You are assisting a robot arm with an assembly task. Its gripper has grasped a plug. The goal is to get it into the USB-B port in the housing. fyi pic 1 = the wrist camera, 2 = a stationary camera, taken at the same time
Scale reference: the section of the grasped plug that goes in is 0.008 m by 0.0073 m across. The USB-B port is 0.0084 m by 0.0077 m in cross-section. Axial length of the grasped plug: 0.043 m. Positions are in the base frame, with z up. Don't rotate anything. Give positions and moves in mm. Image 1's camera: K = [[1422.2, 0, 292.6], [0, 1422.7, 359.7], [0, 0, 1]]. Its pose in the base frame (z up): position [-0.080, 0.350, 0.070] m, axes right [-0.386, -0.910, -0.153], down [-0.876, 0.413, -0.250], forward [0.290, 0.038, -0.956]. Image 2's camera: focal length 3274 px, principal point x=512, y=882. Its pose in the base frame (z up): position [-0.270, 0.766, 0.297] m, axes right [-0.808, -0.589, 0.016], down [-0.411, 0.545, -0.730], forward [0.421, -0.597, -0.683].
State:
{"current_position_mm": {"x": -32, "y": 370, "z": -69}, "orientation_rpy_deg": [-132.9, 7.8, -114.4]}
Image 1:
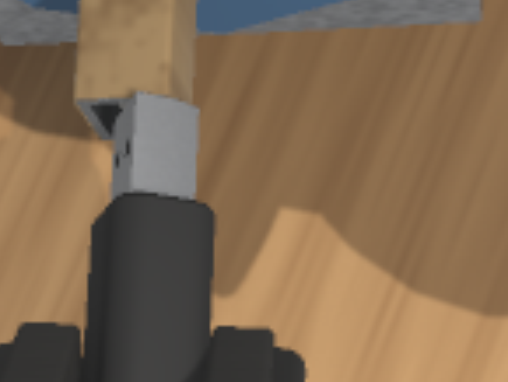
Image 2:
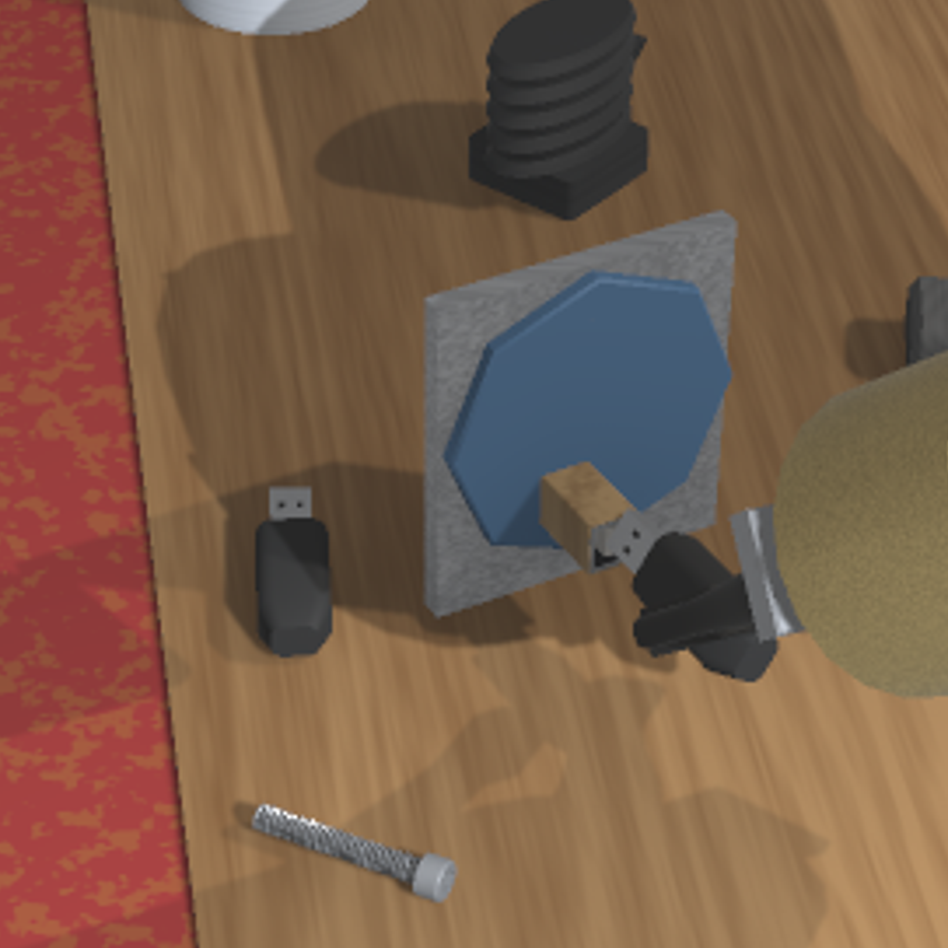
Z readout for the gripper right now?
-69 mm
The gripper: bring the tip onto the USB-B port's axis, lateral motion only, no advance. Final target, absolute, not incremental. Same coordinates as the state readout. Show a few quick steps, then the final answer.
Now at {"x": -32, "y": 370, "z": -69}
Move by {"x": 1, "y": 3, "z": -2}
x: -32 + 1 = -31
y: 370 + 3 = 373
z: -69 - 2 = -71
Final answer: {"x": -31, "y": 373, "z": -71}
